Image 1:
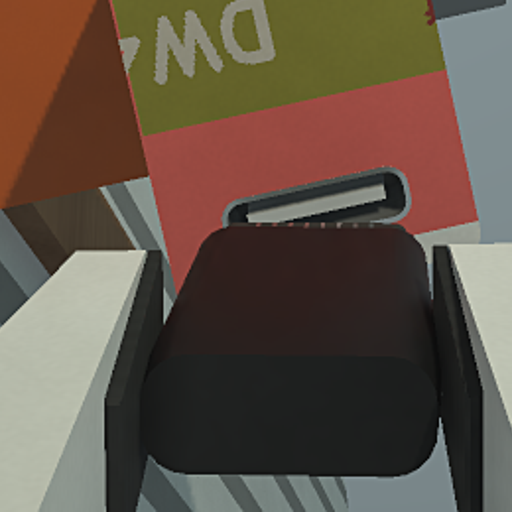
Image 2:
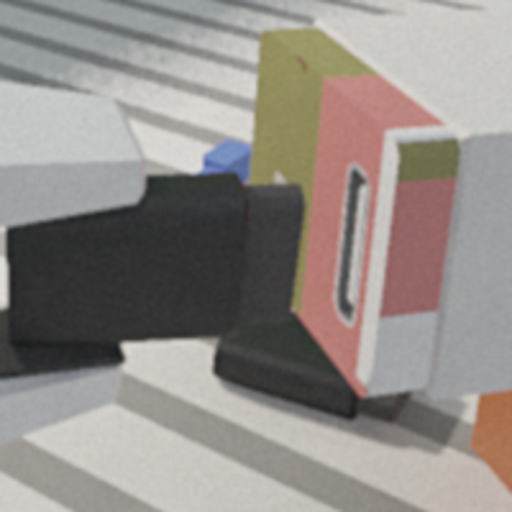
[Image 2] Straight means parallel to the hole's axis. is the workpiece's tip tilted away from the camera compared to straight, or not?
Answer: no

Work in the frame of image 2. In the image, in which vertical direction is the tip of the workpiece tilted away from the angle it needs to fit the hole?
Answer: Down
